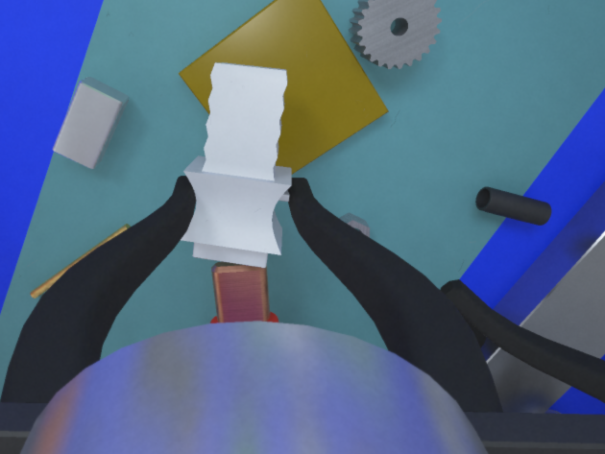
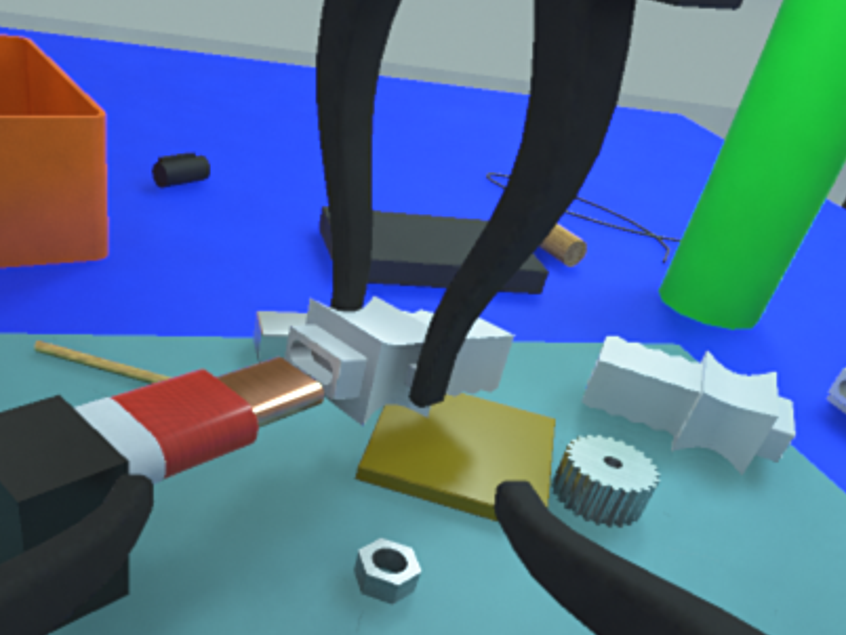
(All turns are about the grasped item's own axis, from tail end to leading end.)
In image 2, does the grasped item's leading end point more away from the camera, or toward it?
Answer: toward

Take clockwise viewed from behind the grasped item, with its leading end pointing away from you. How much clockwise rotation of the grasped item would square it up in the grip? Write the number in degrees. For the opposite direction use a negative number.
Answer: -6
